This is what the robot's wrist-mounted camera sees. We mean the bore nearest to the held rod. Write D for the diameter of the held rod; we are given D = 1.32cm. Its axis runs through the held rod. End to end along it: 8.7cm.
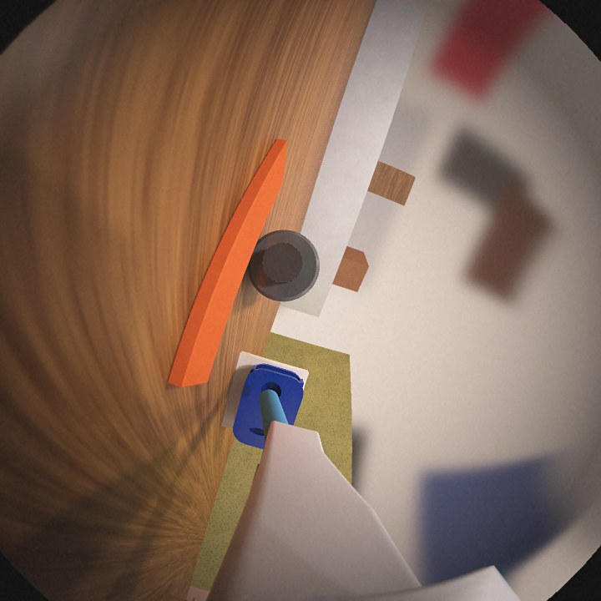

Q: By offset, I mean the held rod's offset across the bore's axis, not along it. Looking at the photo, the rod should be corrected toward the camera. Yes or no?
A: No
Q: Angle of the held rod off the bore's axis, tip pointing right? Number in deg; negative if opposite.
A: -7.9
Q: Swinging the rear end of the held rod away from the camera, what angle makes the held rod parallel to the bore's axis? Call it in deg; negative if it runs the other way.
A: 3.1
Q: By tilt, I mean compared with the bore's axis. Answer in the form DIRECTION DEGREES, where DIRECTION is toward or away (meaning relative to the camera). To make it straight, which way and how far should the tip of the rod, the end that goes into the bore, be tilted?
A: toward 3.1
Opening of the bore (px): (271, 391)
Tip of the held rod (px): (268, 398)
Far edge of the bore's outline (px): (269, 400)
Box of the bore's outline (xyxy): [260, 382, 281, 400]
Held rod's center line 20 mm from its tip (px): (271, 408)
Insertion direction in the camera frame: [-0.05, 0.03, 1.00]
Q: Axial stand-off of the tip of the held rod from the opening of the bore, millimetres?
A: Hard to tell at this size: about 28 to 49 mm. A closer look would help.
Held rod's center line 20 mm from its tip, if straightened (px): (266, 409)
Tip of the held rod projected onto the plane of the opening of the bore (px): (271, 384)
